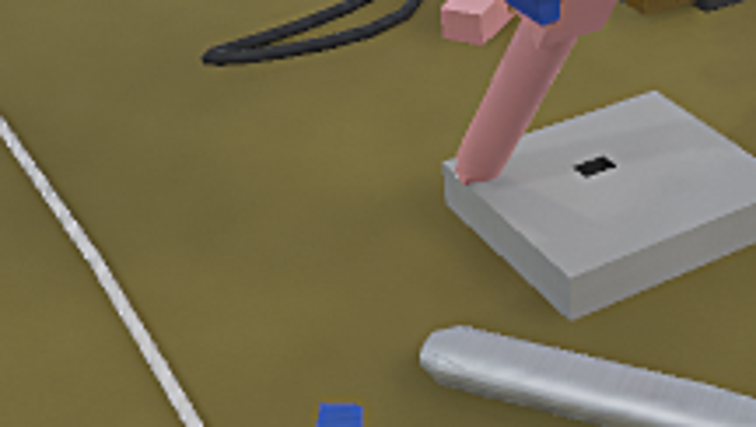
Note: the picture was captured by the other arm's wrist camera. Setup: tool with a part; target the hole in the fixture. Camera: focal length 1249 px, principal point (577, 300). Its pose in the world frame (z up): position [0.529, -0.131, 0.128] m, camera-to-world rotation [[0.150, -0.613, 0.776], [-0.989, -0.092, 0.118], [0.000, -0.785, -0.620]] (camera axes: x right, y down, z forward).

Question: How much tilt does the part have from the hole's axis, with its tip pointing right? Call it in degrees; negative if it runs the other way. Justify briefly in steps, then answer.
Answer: Tip at (473, 174)
30 mm back along its center line: (518, 88)
If it were straight, that would be at (464, 24)
The difference has a component of 54.0 px right
At about 5.99 px/mm, that's 54.0 / 5.99 = 9.0 mm
Its top leans asin(9.0 / 30) = 17° that way, so its tip points left
=> -17
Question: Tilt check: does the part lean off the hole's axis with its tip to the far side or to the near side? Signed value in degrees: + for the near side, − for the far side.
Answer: -29
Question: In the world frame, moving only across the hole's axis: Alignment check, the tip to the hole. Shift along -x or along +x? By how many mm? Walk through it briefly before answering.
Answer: Move right ≈ 22.7 mm, along [0.19, -0.98, 0.00]
Move to the far side ≈ 4.1 mm, along [0.98, 0.19, 0.00]
x: 22.7 × 0.19 + 4.1 × 0.98 = 8.3 mm
=> +x, 8.3 mm
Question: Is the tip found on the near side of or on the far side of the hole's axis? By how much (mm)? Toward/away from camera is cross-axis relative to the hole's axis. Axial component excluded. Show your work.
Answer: Tip at (473, 174), hole at (594, 166)
Gap along the axis ≈ 1.5 mm
Pushed straight in, it lands at (473, 180)
Its miss has a component of 11.7 px to the near side
Scale that way ≈ 2.88 px/mm
Offset = 11.7 / 2.88 = 4.1 mm
=> near side, 4.1 mm
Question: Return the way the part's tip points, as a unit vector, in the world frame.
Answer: [0.39, 0.38, -0.84]
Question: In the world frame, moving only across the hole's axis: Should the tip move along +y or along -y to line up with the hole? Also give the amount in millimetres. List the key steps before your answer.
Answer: Move right ≈ 22.7 mm, along [0.19, -0.98, 0.00]
Move to the far side ≈ 4.1 mm, along [0.98, 0.19, 0.00]
y: 22.7 × -0.98 + 4.1 × 0.19 = -21.5 mm
=> -y, 21.5 mm
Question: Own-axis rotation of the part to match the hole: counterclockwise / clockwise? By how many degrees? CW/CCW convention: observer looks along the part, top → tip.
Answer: Can't tell exactly from this view: somewhere between 38° clockwise and 8° counterclockwise. I'd look again from closer, or from another side.
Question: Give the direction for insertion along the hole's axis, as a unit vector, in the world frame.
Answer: [0.00, 0.00, -1.00]
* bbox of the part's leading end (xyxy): [454, 161, 492, 187]
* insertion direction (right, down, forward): [0.00, 0.78, 0.62]
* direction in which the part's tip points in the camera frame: [-0.32, 0.38, 0.87]
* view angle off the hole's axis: 58°
